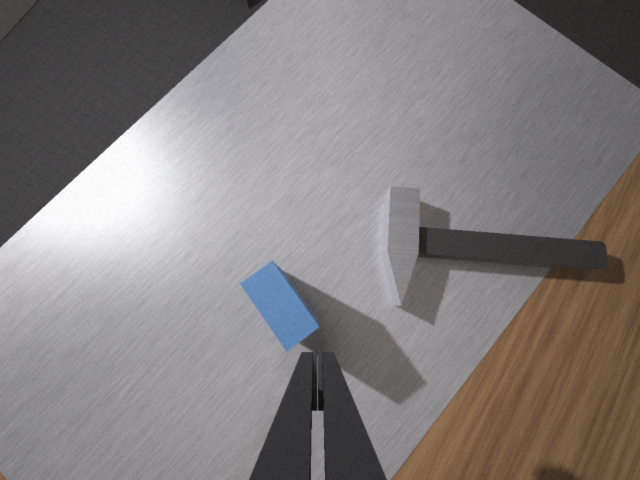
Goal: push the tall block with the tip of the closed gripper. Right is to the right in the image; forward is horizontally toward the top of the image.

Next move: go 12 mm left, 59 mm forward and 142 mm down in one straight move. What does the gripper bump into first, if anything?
The tall block
